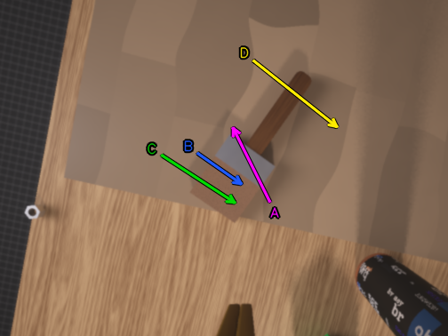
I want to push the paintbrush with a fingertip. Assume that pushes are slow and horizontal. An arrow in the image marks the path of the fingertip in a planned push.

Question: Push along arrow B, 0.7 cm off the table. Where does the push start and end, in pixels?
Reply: From [197, 153] to [241, 183]

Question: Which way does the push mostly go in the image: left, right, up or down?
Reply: right

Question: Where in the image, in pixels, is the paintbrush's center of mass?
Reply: [248, 156]

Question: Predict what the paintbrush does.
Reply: It slides, and turns counterclockwise by about 25° (seen from above).
